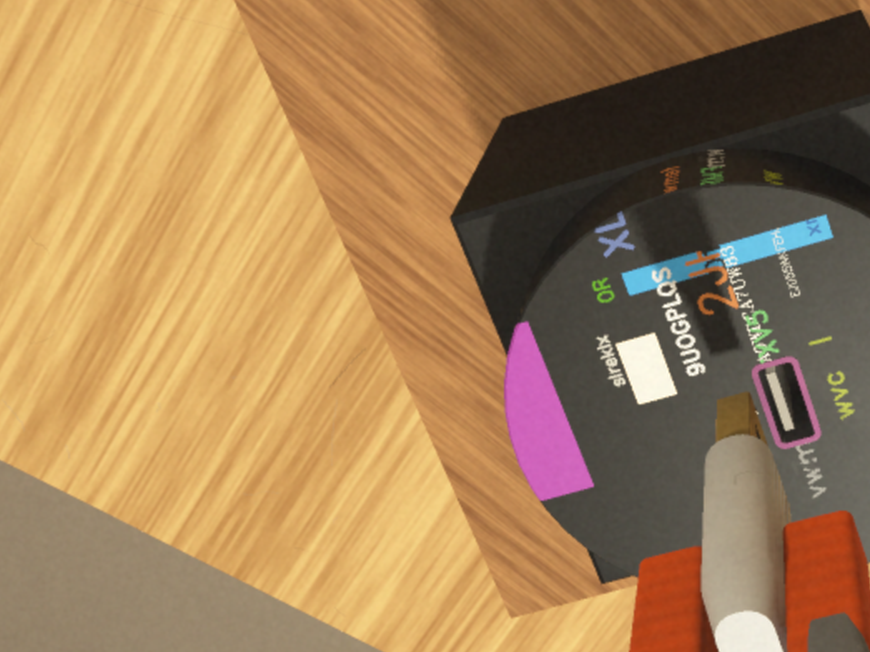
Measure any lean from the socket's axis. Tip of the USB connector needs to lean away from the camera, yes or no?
No

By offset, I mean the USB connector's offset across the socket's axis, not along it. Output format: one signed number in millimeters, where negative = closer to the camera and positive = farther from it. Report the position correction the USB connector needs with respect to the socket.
3.8

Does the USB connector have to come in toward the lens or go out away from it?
out

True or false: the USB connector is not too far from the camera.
True

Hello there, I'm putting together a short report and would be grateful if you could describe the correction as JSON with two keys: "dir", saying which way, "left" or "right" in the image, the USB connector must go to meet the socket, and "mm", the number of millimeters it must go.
{"dir": "right", "mm": 5.8}

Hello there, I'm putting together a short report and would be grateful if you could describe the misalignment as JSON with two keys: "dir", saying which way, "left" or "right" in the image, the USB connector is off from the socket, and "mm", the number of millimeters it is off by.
{"dir": "left", "mm": 5.8}
